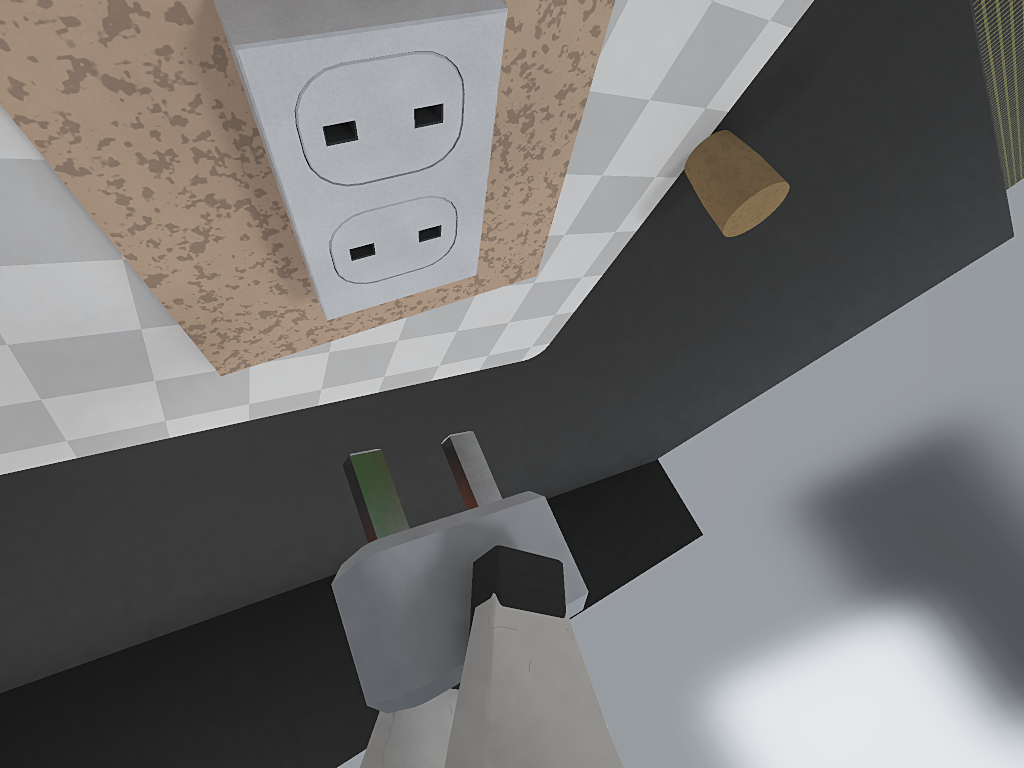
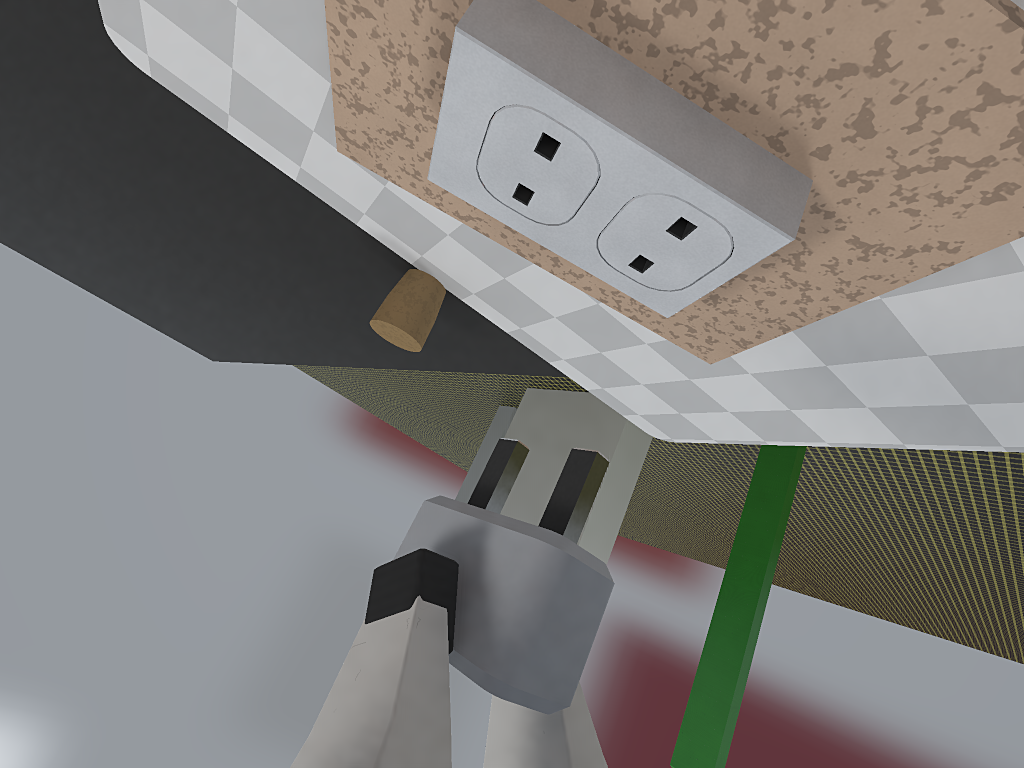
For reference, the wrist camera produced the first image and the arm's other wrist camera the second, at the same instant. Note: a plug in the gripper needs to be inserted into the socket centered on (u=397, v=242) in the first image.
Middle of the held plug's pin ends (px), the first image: (412, 444)
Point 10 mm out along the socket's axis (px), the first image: (408, 266)
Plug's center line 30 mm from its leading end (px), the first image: (468, 591)
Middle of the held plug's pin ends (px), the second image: (550, 447)
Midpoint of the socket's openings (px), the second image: (534, 172)
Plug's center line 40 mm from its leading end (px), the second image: (460, 647)
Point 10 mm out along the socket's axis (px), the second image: (519, 199)
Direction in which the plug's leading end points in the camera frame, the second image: [0.42, -0.84, 0.35]
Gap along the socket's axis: 73.8 mm
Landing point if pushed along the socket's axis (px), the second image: (664, 179)
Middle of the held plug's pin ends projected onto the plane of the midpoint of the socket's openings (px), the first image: (303, 186)

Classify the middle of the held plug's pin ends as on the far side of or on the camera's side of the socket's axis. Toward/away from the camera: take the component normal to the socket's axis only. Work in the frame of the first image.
Camera's side

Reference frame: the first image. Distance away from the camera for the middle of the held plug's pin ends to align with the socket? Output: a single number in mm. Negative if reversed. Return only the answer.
32.8

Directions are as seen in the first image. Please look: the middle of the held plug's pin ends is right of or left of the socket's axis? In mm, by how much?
Left, 17.0 mm

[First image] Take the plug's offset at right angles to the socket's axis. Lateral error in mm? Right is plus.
-17.0 mm

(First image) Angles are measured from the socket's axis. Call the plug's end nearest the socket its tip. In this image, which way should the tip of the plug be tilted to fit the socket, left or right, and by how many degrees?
Left, 2 degrees

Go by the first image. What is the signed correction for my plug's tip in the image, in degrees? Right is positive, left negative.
-2°

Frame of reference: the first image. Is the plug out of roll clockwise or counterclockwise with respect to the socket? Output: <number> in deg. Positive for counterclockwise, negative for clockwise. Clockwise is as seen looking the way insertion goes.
-27

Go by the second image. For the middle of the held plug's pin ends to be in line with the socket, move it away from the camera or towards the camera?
Away
